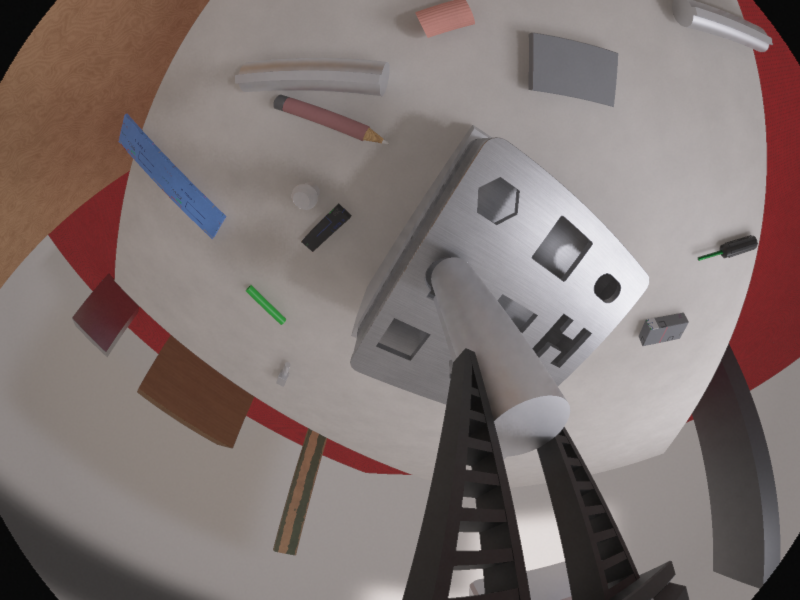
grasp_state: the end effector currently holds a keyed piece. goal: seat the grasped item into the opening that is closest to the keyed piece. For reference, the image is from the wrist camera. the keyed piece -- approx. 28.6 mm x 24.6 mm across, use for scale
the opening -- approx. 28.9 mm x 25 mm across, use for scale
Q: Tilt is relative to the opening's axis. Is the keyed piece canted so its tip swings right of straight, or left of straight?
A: Left
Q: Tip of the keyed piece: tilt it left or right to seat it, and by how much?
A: Right by 5°
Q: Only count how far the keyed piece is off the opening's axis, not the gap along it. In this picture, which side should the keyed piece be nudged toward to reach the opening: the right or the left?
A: It should be nudged toward the left.
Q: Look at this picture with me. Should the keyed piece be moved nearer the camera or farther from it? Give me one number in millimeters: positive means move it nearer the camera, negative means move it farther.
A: -2.8 mm
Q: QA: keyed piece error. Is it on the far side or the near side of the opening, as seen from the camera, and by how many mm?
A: Near side, 2.8 mm
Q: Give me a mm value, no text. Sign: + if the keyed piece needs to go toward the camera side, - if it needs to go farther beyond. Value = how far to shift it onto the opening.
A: -2.8
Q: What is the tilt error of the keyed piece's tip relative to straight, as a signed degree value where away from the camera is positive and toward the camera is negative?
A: +4°
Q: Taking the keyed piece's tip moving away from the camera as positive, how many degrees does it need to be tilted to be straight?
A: -4°
